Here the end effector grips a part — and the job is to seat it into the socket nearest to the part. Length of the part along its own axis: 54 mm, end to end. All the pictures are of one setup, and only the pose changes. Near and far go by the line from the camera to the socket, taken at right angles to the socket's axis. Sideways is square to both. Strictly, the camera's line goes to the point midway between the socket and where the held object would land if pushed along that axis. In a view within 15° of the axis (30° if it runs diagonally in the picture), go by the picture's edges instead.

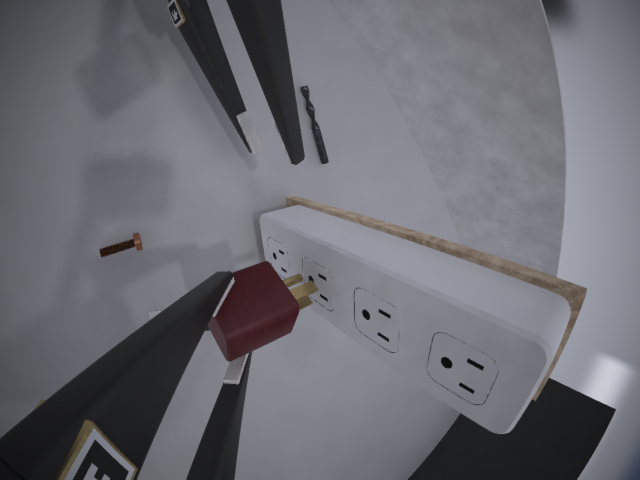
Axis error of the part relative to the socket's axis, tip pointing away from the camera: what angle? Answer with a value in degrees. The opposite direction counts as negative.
3
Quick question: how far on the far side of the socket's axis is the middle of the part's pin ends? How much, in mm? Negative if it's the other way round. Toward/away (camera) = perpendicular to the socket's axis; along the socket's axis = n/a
1.9
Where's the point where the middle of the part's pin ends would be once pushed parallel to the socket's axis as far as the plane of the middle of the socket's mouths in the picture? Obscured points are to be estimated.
x=314, y=282

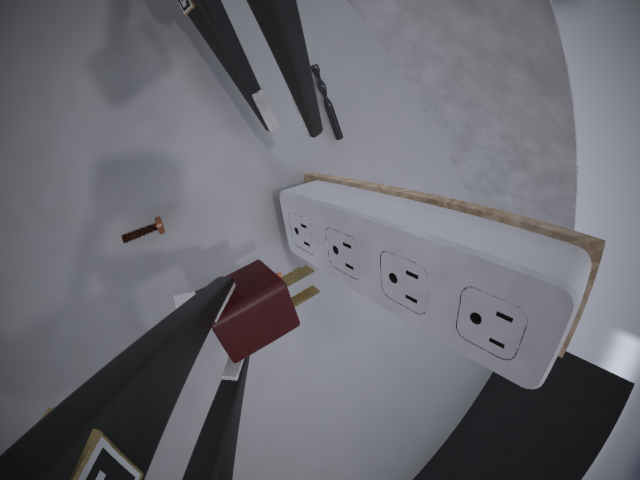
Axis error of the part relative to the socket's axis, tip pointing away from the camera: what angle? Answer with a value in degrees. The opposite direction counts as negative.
-4
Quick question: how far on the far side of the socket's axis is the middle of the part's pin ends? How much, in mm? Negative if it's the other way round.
1.0
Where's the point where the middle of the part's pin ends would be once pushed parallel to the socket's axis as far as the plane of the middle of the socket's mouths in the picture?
x=343, y=257

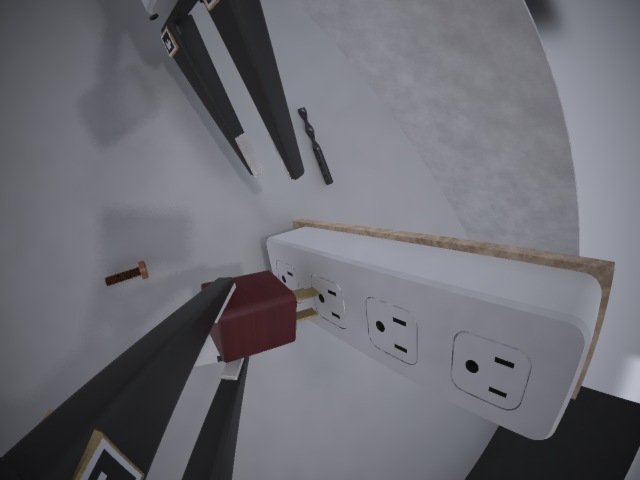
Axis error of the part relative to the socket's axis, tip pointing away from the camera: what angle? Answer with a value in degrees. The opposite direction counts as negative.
4
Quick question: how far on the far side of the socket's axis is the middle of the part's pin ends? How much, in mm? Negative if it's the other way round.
9.9
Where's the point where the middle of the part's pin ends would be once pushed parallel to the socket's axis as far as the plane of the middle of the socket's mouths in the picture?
x=315, y=294

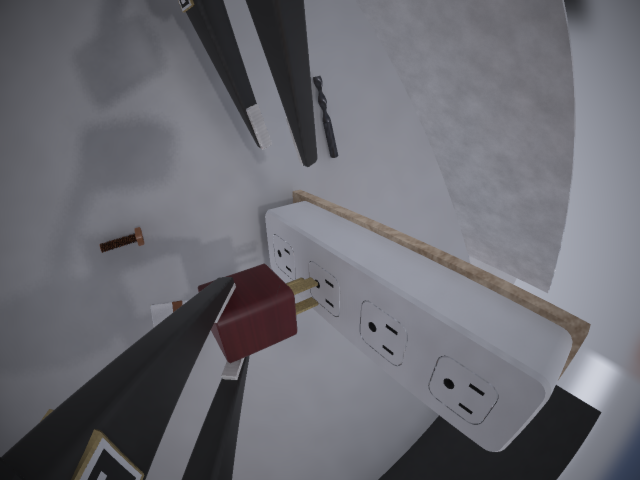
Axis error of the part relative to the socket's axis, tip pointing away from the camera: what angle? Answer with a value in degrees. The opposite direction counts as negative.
0
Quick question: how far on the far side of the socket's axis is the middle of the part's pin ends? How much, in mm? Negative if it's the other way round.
1.3
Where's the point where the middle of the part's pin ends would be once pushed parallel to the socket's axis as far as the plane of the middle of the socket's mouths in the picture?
x=319, y=282

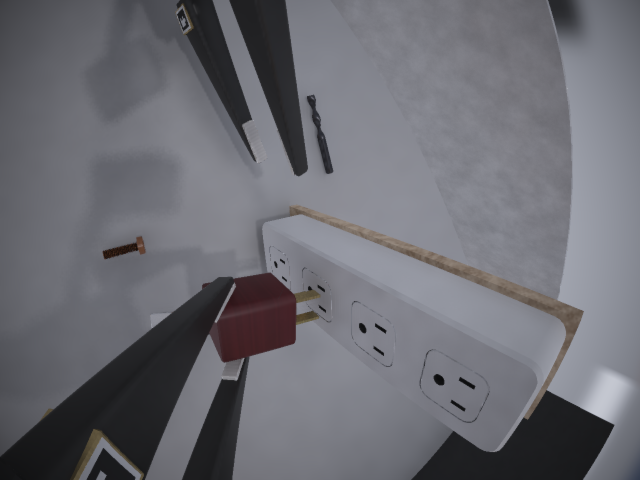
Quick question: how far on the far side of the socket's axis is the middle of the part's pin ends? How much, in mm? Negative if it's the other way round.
-0.9
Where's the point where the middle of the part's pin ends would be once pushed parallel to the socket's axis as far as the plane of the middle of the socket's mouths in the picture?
x=318, y=297

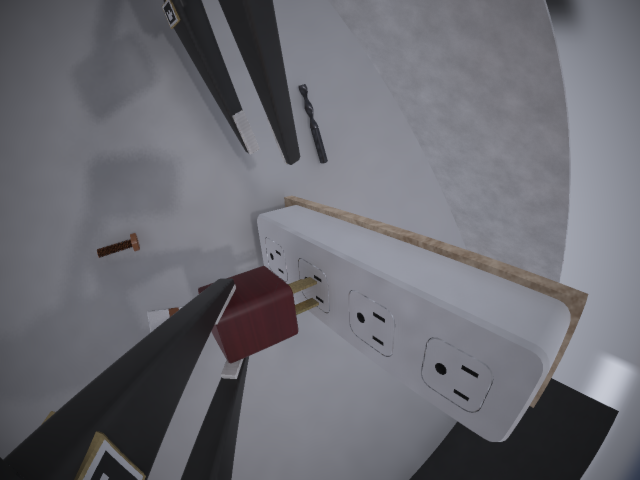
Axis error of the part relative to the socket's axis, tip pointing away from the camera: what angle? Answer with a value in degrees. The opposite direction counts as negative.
0
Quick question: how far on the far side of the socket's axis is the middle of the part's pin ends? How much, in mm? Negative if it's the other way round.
0.0
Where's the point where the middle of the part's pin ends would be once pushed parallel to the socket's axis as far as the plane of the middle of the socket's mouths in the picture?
x=313, y=285

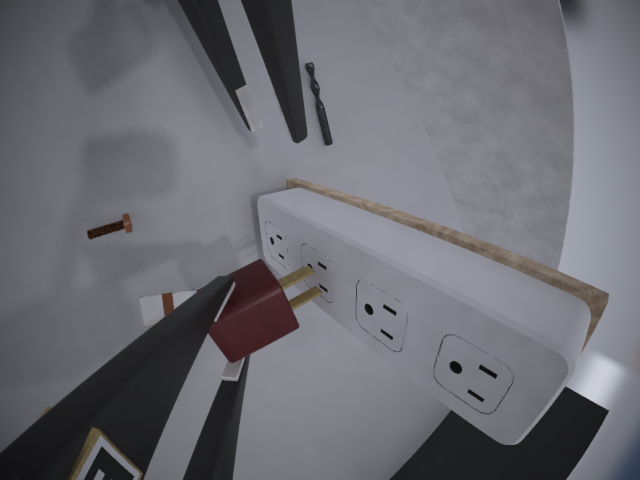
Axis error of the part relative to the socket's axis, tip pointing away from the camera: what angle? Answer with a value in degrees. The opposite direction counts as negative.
-14
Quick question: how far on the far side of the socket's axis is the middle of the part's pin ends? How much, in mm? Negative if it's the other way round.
0.0
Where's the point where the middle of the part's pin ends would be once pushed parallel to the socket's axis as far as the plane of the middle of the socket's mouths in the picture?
x=316, y=272

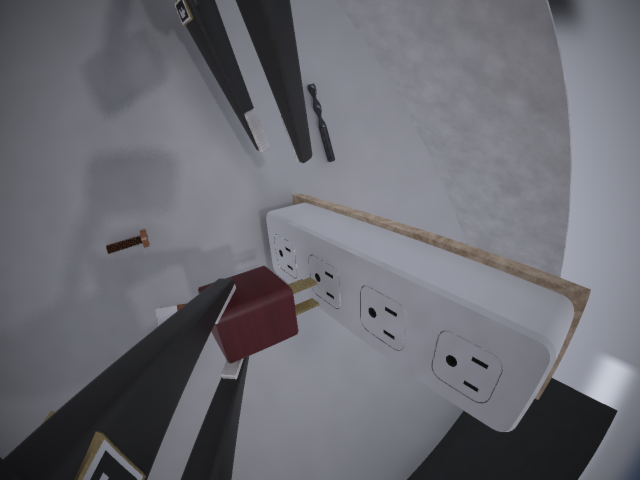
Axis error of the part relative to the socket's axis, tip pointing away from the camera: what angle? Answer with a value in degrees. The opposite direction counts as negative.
0
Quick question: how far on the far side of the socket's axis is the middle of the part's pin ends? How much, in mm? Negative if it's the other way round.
0.2
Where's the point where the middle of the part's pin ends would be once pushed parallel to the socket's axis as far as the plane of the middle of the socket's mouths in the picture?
x=323, y=281
